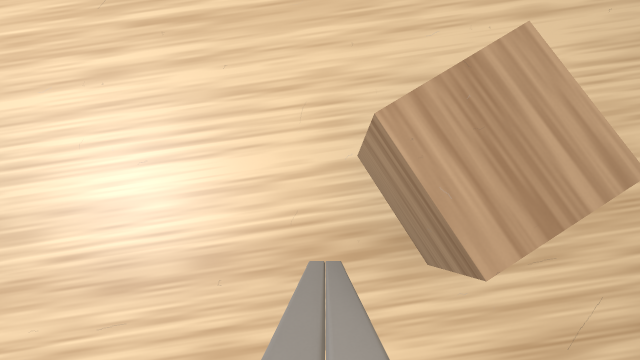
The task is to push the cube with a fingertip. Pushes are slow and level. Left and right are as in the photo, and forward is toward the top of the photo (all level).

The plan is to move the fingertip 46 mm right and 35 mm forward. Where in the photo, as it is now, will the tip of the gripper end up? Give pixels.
(442, 180)

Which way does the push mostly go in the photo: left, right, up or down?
right

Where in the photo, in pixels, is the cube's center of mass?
(469, 163)

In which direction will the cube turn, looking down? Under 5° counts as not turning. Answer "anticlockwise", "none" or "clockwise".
none
